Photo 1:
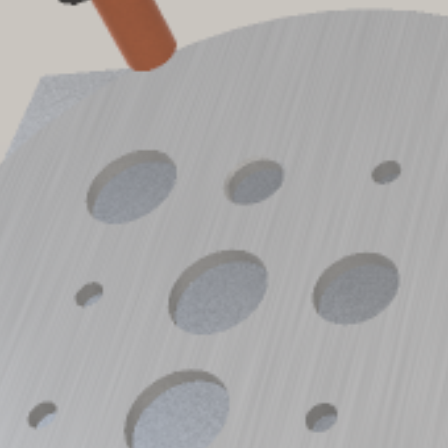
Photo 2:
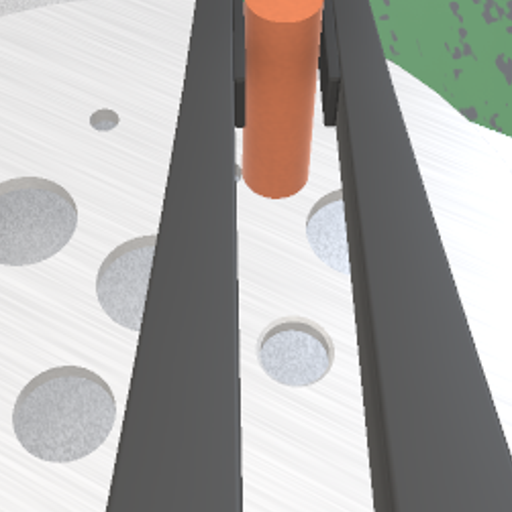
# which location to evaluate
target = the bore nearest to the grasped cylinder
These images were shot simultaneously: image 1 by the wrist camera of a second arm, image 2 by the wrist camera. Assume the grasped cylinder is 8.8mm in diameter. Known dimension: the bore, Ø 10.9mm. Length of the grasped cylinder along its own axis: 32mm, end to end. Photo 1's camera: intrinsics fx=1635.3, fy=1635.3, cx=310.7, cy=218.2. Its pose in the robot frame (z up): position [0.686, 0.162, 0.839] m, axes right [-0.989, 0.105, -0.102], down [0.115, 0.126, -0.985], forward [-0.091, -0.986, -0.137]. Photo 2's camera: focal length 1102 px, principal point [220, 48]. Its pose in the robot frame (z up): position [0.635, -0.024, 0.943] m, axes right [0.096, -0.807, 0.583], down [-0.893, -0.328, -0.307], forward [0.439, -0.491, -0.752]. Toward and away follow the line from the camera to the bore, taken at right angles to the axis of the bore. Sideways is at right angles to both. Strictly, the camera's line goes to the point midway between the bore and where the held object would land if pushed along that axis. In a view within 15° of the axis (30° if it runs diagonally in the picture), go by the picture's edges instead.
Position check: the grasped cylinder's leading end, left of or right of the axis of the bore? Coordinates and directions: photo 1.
left

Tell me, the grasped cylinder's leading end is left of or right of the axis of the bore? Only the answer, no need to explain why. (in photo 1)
left
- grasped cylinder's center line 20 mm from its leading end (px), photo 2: [280, 68]

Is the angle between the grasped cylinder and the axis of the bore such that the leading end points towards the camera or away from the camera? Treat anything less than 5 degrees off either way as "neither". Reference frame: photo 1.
neither
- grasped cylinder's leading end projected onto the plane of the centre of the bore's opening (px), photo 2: [263, 324]
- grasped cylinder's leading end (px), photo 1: [151, 51]
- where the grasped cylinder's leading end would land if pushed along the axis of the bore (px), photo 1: [237, 206]
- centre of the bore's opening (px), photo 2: [295, 350]
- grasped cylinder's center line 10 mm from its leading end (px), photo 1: [127, 7]
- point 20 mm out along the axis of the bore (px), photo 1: [213, 103]
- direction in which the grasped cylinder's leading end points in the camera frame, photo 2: [0.01, 0.70, 0.72]

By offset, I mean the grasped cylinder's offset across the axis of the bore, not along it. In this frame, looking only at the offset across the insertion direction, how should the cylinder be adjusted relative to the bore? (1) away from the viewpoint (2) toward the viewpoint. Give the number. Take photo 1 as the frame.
1

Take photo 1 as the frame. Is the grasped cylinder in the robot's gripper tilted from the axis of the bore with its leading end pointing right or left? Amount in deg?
0 degrees

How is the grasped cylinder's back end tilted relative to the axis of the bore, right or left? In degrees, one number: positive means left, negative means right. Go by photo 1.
0
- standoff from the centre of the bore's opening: 39.0 mm
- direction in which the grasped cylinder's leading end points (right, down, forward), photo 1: [0.32, 0.63, 0.71]
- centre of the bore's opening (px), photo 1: [254, 179]
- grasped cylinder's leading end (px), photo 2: [275, 171]
